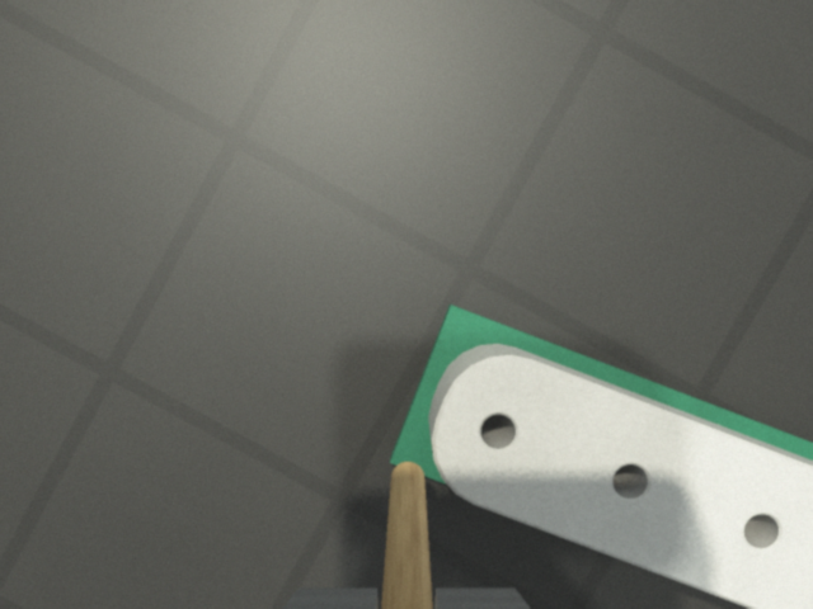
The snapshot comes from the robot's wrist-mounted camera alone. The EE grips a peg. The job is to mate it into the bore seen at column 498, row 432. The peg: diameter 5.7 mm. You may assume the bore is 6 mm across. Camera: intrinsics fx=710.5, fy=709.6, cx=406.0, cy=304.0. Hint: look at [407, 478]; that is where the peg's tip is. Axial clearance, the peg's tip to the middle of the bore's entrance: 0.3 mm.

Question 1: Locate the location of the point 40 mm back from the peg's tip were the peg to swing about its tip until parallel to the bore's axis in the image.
[408, 581]
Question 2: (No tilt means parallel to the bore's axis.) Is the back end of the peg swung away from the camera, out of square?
Yes
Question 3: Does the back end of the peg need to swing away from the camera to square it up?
No
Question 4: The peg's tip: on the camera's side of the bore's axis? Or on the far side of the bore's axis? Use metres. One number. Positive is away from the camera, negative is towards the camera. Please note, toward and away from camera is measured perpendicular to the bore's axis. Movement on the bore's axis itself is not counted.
0.004
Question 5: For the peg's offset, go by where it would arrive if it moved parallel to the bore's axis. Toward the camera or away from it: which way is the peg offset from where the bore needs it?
Away
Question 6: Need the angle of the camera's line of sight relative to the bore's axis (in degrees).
15.0 deg
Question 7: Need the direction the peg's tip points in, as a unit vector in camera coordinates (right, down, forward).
[0.00, -0.10, 1.00]
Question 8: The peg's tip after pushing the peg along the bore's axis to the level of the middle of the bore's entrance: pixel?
[407, 477]
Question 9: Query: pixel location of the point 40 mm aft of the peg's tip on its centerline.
[407, 596]
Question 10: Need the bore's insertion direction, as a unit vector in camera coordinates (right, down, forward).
[0.00, -0.05, 1.00]
